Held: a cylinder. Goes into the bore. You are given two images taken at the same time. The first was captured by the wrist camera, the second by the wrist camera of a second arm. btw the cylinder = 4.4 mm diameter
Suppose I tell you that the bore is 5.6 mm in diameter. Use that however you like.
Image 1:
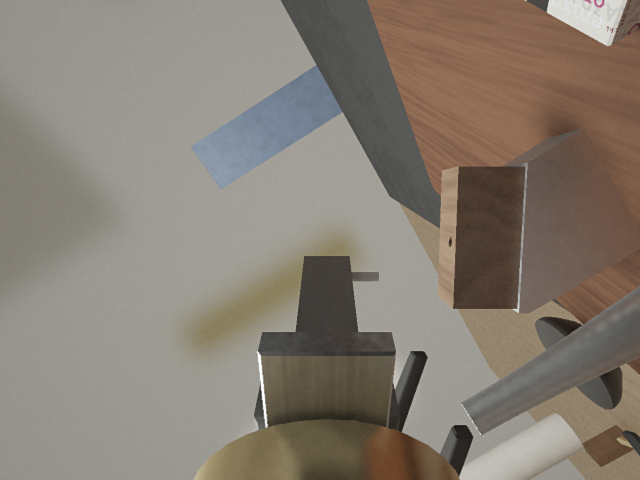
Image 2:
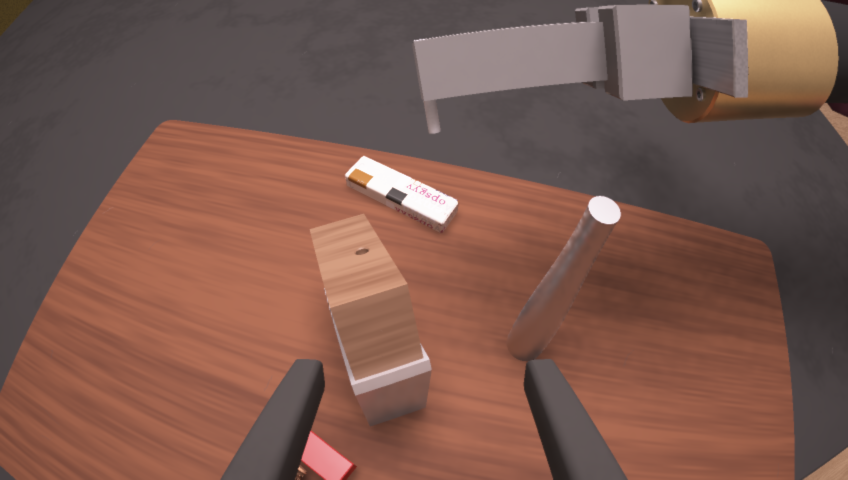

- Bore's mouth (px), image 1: [449, 241]
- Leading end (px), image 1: [378, 276]
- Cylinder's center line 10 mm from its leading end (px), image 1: [356, 276]
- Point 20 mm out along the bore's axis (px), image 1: [413, 241]
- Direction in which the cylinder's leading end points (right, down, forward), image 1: [1.00, 0.00, 0.00]
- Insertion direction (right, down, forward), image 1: [1.00, 0.00, 0.00]
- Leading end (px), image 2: [434, 132]
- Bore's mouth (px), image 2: [361, 250]
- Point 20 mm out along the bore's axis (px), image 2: [350, 205]
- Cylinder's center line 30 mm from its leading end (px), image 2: [421, 50]
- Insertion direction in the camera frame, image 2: [0.16, 0.88, 0.44]
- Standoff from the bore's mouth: 43 mm
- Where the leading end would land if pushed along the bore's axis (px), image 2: [451, 238]
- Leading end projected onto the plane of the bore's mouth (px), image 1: [473, 276]

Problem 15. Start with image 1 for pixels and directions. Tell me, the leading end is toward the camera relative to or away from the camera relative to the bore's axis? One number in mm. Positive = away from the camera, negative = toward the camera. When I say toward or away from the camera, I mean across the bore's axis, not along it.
-32

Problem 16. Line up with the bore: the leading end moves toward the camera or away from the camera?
Away
